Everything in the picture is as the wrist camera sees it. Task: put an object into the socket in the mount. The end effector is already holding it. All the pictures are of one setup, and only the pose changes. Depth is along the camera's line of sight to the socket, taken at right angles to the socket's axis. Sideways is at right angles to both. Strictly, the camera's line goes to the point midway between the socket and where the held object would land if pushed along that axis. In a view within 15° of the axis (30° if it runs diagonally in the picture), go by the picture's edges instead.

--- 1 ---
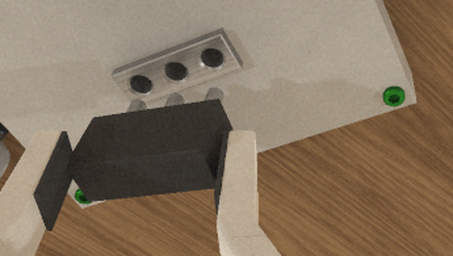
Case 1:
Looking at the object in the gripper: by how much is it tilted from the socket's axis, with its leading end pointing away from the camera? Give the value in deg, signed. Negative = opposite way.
-3
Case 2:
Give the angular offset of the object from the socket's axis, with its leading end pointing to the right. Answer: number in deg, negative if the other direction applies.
5
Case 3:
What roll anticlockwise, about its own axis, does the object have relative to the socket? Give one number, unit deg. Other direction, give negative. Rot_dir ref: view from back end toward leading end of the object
-8
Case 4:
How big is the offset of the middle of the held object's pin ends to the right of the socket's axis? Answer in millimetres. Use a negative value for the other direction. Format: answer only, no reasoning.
3
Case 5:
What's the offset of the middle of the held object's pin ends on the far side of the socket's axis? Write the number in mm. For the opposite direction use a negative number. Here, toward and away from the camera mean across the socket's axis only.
2

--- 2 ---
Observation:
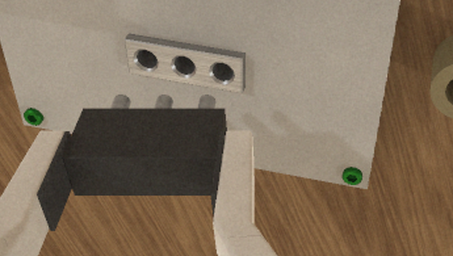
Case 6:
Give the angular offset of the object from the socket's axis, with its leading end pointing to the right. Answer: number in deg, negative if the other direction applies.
-10
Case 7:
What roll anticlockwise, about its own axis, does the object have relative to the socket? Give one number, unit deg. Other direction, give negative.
3
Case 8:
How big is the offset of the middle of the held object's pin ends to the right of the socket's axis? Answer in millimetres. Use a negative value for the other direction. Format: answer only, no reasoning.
1

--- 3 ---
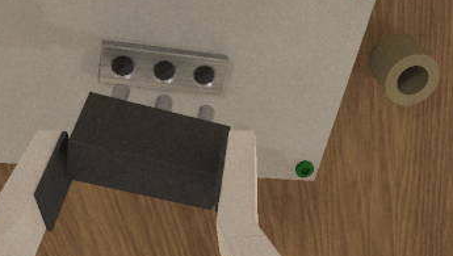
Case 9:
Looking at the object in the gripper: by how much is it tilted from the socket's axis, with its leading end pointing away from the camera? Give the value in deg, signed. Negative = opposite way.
-4
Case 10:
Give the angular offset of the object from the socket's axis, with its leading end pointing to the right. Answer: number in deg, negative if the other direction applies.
15
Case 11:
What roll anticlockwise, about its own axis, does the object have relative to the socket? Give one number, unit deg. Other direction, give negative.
-2
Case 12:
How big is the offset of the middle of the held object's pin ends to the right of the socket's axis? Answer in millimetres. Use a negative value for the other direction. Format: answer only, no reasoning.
-1
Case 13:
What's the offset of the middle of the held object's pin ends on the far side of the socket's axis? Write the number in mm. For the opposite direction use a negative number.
2

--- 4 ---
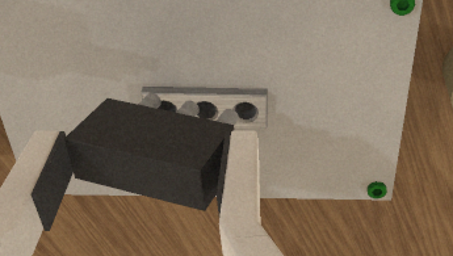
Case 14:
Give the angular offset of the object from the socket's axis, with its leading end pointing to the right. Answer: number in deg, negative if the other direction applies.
19
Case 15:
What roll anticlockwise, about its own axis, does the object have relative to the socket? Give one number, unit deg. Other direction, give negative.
1
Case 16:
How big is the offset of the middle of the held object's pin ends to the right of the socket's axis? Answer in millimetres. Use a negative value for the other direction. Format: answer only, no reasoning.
-4
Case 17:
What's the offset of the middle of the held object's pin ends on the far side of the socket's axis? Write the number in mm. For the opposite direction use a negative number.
-7

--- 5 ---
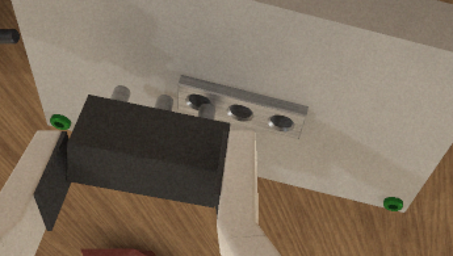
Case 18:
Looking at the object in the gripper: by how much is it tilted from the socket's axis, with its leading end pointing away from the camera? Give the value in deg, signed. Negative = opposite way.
18
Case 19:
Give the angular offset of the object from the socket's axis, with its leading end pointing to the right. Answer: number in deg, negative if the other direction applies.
-5
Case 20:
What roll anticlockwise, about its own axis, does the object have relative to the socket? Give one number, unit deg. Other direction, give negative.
-4
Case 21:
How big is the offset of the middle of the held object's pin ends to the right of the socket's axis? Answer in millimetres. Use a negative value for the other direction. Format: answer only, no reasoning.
-21

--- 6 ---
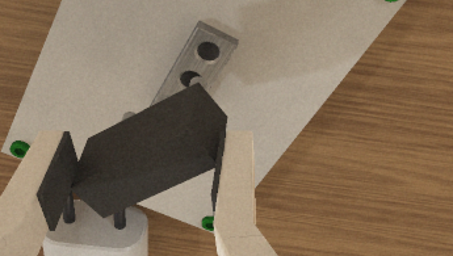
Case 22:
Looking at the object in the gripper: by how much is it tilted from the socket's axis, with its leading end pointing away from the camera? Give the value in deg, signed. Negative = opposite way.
2
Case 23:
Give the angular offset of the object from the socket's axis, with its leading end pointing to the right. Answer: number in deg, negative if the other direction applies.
0
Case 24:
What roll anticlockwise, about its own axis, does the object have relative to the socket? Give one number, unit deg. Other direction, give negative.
-28
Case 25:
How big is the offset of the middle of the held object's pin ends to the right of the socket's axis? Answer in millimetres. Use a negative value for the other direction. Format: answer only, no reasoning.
-6
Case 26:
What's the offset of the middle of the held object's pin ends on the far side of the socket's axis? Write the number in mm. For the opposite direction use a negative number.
0

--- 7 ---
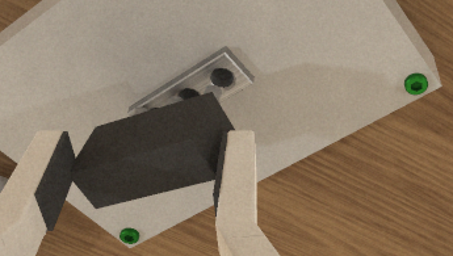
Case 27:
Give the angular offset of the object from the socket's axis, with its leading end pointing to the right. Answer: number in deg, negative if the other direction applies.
8
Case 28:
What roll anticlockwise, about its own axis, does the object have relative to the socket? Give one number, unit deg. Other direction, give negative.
-11
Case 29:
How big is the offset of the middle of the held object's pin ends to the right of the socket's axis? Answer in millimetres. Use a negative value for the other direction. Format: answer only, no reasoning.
-3

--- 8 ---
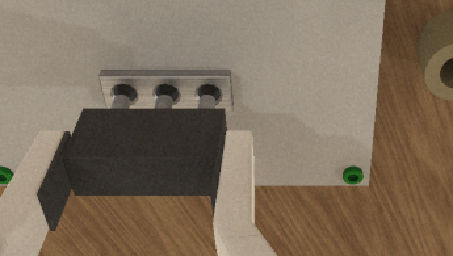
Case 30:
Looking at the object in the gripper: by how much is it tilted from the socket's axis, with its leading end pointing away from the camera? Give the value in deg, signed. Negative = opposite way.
0
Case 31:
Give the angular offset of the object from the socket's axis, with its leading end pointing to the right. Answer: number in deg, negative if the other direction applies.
0
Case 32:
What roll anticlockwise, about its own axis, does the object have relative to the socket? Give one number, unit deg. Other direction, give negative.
0
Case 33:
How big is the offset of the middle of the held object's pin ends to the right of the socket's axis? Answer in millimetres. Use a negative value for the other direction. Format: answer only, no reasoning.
0
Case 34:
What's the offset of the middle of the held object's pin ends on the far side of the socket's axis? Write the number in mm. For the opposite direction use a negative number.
0
